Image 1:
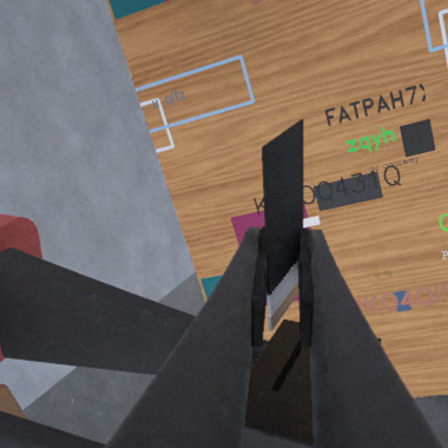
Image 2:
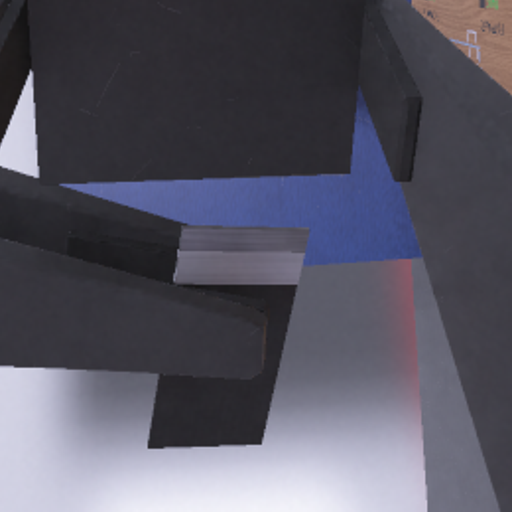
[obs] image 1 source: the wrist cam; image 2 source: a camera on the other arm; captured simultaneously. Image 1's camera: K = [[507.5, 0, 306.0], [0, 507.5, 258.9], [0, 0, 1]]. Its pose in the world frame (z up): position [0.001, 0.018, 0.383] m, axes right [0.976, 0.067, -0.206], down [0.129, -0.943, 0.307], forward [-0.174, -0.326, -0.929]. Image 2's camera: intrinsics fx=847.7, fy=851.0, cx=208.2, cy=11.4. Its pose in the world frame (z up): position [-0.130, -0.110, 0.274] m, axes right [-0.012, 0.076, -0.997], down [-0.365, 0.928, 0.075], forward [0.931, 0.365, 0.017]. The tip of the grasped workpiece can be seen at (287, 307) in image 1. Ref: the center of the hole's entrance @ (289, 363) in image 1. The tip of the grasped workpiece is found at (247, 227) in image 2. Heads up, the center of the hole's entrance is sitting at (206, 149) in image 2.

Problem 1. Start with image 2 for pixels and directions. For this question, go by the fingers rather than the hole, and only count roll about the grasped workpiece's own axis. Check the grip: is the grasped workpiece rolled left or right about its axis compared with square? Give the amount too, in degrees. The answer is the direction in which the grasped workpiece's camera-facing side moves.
23° right

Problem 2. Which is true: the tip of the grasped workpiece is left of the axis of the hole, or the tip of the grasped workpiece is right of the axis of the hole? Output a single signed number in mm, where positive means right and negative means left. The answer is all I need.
6.4

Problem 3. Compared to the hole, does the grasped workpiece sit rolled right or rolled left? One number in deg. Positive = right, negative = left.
5

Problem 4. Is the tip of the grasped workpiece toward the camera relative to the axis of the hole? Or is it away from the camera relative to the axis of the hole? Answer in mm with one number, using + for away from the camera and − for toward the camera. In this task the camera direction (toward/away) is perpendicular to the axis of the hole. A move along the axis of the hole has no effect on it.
-2.1

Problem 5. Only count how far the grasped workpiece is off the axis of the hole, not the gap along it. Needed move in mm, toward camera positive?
-2.1 mm

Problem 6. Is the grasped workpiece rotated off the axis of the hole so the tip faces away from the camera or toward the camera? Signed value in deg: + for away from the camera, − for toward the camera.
1
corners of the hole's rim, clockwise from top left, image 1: (298, 340), (305, 342), (278, 390), (270, 388)
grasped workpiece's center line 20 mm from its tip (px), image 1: (286, 234)
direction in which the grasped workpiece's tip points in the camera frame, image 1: [-0.01, 0.85, 0.52]
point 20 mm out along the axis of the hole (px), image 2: (204, 262)
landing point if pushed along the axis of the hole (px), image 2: (250, 159)
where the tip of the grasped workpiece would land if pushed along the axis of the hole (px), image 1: (285, 347)

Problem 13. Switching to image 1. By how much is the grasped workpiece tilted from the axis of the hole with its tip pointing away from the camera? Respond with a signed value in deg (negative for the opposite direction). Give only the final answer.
7

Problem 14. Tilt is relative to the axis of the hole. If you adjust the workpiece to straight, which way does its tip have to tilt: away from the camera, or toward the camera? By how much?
Toward the camera, 7 degrees

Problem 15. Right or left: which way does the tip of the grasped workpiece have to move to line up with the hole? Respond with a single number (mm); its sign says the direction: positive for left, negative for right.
-1.0
